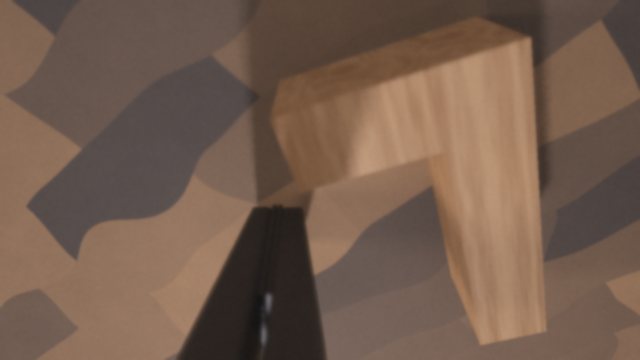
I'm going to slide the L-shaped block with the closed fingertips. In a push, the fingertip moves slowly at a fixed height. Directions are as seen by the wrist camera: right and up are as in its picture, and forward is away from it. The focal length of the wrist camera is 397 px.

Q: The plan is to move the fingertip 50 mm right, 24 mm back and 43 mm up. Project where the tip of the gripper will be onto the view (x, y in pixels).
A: (483, 56)

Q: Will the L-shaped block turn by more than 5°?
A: Yes

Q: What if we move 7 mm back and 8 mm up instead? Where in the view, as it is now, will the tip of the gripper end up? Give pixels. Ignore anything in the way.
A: (276, 203)
